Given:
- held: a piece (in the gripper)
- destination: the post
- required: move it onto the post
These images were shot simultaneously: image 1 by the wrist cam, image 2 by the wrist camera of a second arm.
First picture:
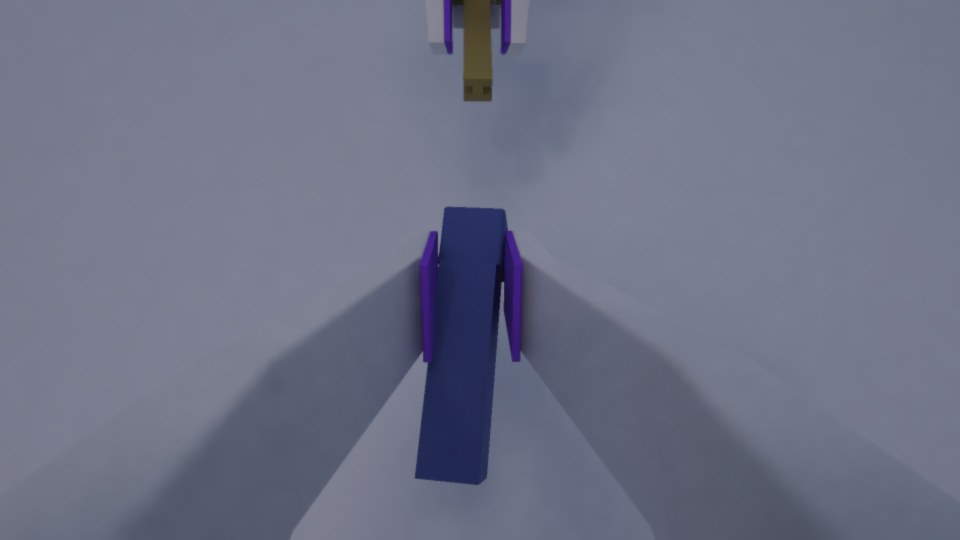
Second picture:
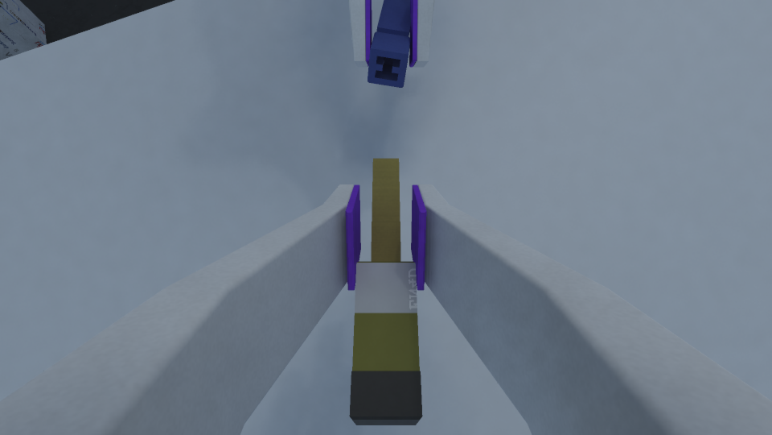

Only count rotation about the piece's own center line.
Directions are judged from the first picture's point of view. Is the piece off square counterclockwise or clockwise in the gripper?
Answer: Counterclockwise
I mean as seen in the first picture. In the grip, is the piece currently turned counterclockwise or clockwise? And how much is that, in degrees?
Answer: 7° counterclockwise
